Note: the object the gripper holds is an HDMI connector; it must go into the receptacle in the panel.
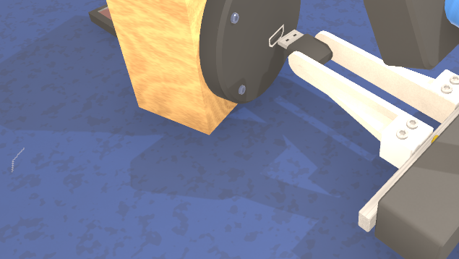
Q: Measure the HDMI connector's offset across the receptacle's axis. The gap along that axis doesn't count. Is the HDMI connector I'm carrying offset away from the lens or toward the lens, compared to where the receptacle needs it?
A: It's offset away from the lens.
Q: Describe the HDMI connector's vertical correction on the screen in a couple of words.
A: Move it down
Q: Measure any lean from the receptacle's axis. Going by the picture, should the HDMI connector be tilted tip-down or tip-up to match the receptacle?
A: tip-down
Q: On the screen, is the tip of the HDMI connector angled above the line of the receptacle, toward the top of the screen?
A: Yes
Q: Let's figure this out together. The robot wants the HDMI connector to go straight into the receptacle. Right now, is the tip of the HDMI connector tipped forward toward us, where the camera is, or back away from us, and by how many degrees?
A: Back away from us, 12.0 degrees.
